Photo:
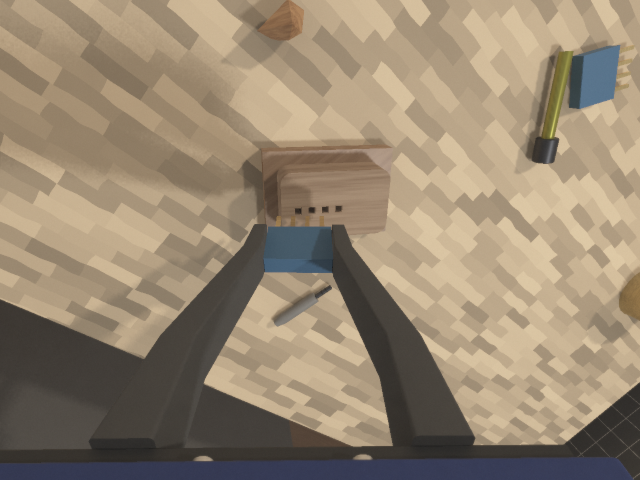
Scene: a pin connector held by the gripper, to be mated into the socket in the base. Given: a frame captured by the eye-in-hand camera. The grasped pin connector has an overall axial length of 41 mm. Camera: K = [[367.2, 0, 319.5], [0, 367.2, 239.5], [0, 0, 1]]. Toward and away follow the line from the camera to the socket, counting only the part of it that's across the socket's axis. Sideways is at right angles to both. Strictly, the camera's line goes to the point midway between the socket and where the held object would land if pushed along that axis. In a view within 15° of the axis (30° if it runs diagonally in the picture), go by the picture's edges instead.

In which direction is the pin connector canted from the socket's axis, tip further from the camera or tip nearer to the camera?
Nearer
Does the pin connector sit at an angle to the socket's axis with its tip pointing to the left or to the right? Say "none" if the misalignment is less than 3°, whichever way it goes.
Right
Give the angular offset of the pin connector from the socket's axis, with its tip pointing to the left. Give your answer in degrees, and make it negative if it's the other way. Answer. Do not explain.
-15
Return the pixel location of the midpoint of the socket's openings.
(318, 210)
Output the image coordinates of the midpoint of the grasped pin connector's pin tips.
(300, 217)
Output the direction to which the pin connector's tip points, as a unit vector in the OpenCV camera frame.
[-0.02, -0.62, 0.78]
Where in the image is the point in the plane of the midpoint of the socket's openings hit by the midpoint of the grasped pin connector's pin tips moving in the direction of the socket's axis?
(299, 214)
